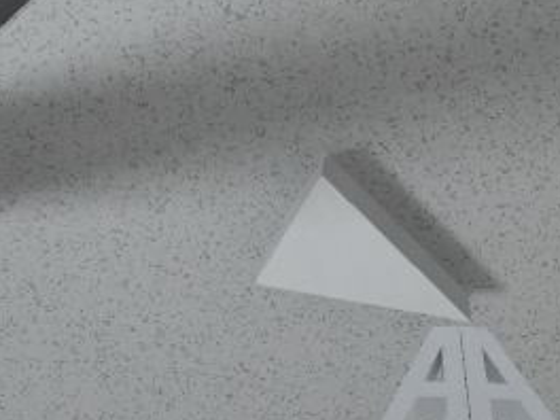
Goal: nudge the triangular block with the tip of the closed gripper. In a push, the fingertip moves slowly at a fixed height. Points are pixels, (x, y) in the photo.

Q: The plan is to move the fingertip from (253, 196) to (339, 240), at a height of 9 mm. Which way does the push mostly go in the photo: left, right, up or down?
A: right

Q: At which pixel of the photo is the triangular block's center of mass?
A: (352, 248)

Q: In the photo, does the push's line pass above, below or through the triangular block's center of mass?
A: Through it

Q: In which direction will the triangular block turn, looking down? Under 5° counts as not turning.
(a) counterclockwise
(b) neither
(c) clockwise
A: b
